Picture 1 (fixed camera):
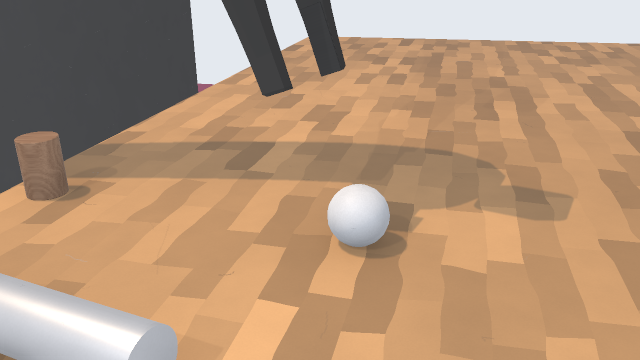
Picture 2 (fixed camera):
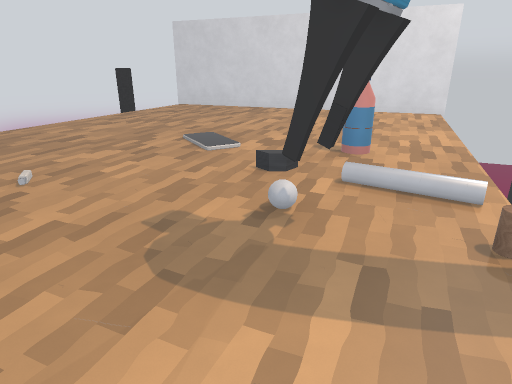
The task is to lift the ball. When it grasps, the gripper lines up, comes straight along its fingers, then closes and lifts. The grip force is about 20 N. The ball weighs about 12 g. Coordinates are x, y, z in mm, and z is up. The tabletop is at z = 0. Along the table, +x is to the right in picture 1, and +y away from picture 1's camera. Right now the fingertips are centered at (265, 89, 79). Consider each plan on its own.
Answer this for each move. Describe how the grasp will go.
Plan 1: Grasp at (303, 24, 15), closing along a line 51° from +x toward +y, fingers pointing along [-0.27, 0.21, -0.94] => It slips out as the fingers close.
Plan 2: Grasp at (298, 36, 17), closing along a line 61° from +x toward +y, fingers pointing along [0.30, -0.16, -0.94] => It's held firmly, and lifts cleanly.
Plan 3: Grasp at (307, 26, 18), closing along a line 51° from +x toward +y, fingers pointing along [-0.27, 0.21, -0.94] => A finger catches its edge, and pushes it aside.
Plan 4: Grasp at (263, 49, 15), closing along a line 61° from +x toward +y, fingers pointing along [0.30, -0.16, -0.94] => The fingers miss it, and close on air.
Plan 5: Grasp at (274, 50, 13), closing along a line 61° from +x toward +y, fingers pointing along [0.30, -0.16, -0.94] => It slips out as the fingers close.
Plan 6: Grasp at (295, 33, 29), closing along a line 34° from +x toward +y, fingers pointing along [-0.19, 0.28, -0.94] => It slips out of the fingers as they lift.
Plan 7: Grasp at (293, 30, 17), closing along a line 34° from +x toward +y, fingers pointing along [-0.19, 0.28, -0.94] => It's held firmly, and lifts cleanly.
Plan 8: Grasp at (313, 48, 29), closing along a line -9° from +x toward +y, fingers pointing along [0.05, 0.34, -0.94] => A finger hits the ball on the way in.
